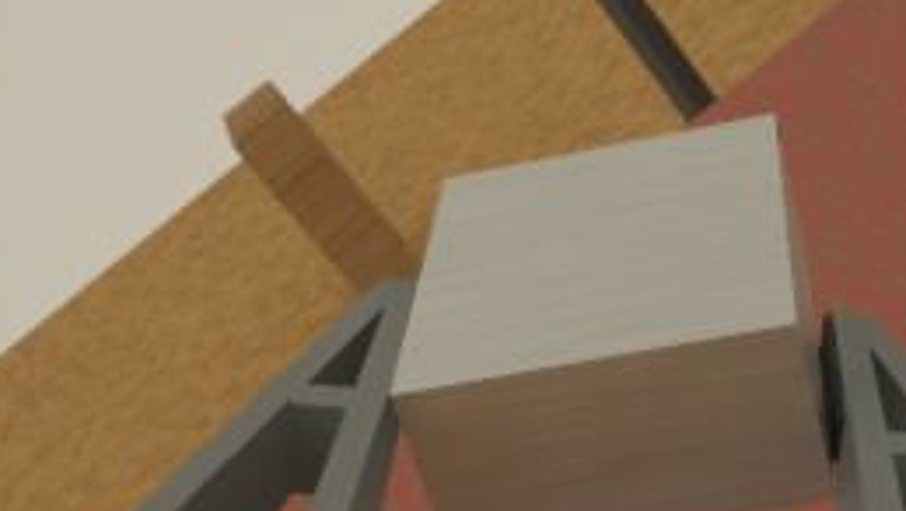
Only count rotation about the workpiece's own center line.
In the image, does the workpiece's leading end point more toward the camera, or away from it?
Away
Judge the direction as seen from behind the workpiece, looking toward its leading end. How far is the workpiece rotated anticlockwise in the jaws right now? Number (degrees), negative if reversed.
+17
